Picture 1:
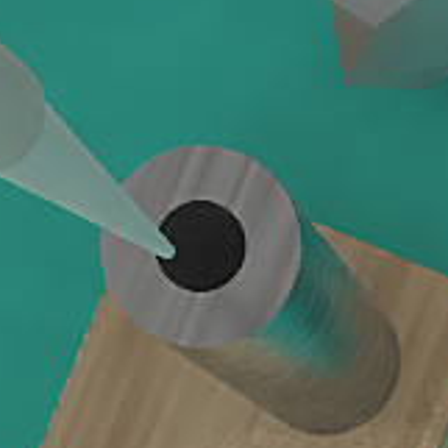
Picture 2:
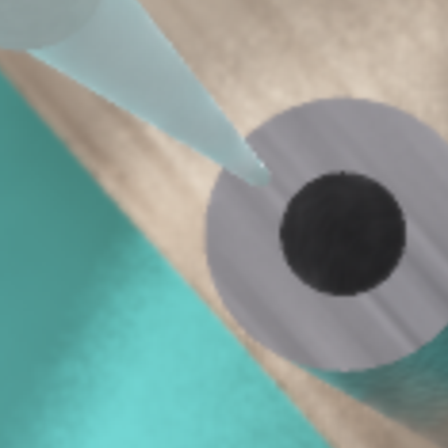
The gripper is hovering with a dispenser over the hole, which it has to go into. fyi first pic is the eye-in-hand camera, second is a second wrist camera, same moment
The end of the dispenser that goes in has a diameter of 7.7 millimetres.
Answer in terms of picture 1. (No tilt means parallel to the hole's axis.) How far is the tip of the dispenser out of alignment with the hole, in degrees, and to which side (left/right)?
2 degrees, right

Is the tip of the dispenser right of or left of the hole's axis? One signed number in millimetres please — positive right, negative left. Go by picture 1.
-0.2

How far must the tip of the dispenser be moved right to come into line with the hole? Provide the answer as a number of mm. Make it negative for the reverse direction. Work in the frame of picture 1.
+0.2

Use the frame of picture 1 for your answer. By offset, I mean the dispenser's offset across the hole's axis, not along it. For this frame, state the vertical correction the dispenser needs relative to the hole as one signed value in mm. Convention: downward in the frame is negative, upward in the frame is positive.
+3.4 mm
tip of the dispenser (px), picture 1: (167, 251)
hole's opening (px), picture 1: (200, 246)
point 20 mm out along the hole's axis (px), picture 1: (133, 184)
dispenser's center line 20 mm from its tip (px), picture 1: (83, 187)
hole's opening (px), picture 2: (343, 234)
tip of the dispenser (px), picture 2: (259, 177)
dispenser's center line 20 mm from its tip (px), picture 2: (151, 81)
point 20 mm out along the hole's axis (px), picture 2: (250, 160)
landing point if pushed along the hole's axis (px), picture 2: (305, 212)
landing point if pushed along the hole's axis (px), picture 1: (198, 278)
